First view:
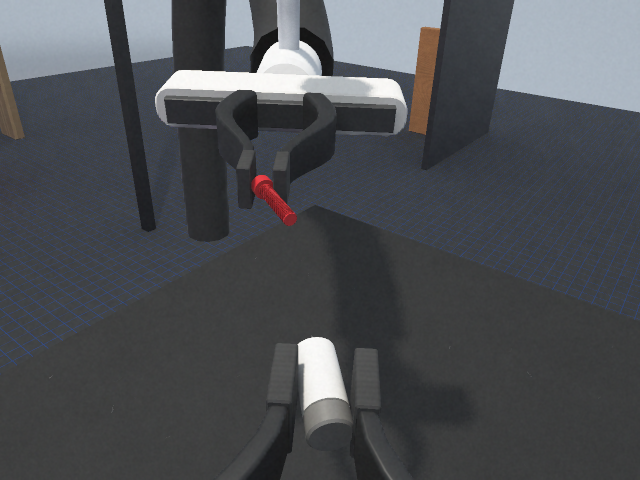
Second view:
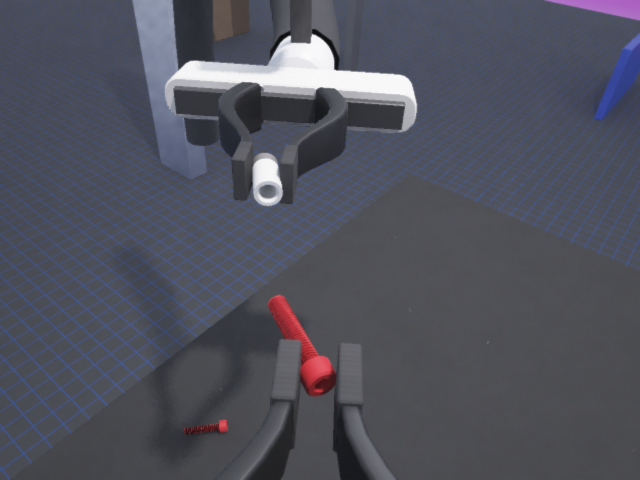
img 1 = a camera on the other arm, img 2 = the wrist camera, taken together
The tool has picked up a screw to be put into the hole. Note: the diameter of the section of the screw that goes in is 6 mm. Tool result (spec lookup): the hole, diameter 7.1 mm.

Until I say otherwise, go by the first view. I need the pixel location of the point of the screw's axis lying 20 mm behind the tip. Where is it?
(271, 197)
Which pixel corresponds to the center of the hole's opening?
(313, 352)
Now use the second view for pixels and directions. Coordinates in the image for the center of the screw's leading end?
(276, 302)
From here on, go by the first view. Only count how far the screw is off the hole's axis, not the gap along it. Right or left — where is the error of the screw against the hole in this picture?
Right
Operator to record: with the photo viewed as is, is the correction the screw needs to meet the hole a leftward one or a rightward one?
Leftward
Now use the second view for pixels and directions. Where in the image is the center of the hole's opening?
(268, 193)
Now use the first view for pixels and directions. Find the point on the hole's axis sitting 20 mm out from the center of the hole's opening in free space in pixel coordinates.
(303, 305)
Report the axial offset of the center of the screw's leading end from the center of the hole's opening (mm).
69.4
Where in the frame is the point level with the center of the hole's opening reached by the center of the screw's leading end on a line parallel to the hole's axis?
(319, 349)
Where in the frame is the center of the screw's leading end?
(290, 219)
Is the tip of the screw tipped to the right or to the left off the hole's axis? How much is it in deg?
17 degrees right
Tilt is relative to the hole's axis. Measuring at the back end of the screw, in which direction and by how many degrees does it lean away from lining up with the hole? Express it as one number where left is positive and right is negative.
+17°
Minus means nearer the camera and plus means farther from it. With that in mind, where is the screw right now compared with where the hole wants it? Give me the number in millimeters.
-0.9 mm
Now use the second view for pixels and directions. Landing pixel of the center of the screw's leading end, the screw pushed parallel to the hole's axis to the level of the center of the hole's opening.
(264, 190)
